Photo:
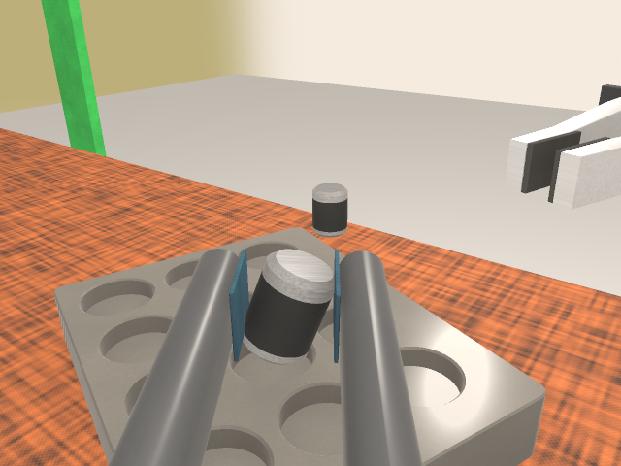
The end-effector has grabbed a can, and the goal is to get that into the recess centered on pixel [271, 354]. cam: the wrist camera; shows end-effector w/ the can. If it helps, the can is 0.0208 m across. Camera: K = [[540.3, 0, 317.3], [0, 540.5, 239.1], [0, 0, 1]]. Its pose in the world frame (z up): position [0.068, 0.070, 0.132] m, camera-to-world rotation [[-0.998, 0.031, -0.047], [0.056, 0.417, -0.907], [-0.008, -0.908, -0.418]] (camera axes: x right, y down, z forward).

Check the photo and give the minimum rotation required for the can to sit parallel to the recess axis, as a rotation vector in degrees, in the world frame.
[-1, 21, 0]
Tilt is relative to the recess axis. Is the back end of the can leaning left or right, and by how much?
Right, 21.2°
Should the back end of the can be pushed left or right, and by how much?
Left, 21.2°
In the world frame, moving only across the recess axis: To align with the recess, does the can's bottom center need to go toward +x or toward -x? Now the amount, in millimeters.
0.9 mm +x
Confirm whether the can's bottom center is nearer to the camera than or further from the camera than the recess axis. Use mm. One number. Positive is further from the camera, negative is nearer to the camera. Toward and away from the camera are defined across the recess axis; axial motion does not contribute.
-14.7
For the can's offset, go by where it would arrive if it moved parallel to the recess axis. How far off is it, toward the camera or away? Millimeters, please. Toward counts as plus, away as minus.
+14.7 mm
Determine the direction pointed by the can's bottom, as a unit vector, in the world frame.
[0.36, 0.02, -0.93]
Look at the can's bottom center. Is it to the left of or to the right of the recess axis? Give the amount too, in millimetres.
0.2 mm right
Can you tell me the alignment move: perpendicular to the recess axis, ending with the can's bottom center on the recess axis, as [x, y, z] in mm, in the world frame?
[0.9, -14.6, 0.0]
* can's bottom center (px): (272, 345)
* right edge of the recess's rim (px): (313, 351)
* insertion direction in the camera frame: [0.01, 0.91, 0.42]
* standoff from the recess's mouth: 14.0 mm
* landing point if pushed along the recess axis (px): (274, 384)
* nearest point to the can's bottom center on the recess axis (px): (270, 318)
